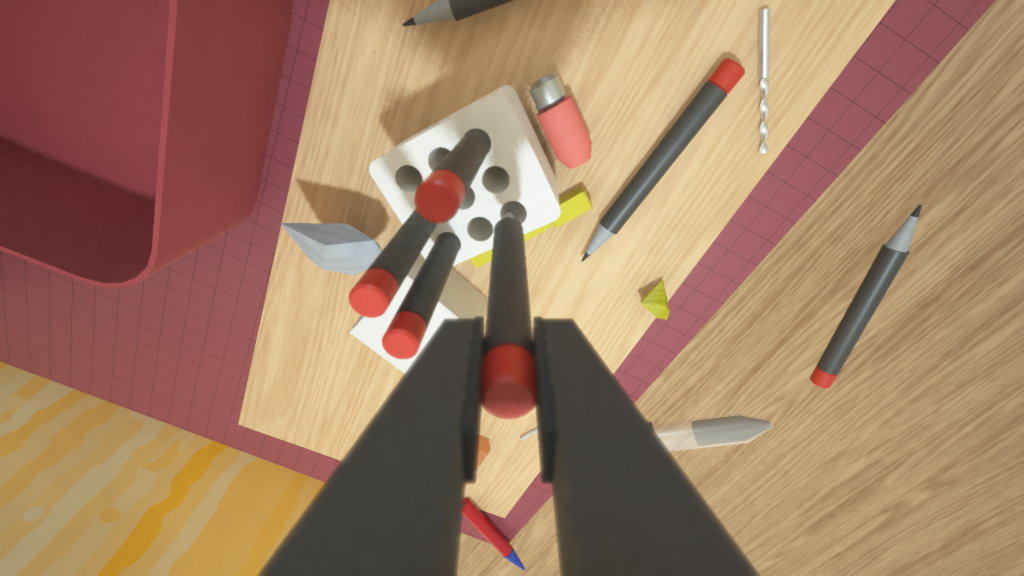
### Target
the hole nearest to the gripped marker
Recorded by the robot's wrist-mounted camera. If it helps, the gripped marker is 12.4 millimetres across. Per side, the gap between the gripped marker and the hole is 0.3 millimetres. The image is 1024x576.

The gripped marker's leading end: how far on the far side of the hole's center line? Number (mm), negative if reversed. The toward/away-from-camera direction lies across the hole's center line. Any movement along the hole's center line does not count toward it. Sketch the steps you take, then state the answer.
Leading end at [508, 211], hole at [513, 213]
Gap along the axis ≈ 1.8 mm
Pushed straight in, it lands at [508, 210]
Its miss has a component of 2.7 px towards the camera
Scale that way ≈ 2.01 px/mm
Offset = 2.7 / 2.01 = 1.3 mm
Answer: -1.3

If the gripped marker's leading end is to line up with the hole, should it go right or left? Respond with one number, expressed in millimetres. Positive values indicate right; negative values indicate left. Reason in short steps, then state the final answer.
Leading end at [508, 211], hole at [513, 213]
Gap along the axis ≈ 1.8 mm
Pushed straight in, it lands at [508, 210]
Its miss has a component of 5.0 px left
Scale that way ≈ 2.11 px/mm
Offset = 5.0 / 2.11 = 2.4 mm
Answer: 2.4

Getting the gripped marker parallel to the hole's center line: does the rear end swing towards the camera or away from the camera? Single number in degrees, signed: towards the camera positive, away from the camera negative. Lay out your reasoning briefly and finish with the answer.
Leading end at [508, 211]
50 mm back along its center line: [508, 255]
If it were straight, that would be at [499, 256]
The difference has a component of 2.7 px towards the camera
At about 2.47 px/mm, that's 2.7 / 2.47 = 1.1 mm
Its rear end leans asin(1.1 / 50) = 1° that way, so its leading end points away from the camera
Answer: -1

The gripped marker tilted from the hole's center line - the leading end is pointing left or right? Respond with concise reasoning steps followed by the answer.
Leading end at [508, 211]
50 mm back along its center line: [508, 255]
If it were straight, that would be at [499, 256]
The difference has a component of 8.7 px right
At about 2.73 px/mm, that's 8.7 / 2.73 = 3.2 mm
Its rear end leans asin(3.2 / 50) = 4° that way, so its leading end points left
Answer: left
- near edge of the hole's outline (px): [515, 201]
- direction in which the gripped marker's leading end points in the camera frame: [0.00, -0.45, 0.89]
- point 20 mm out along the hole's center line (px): [510, 229]
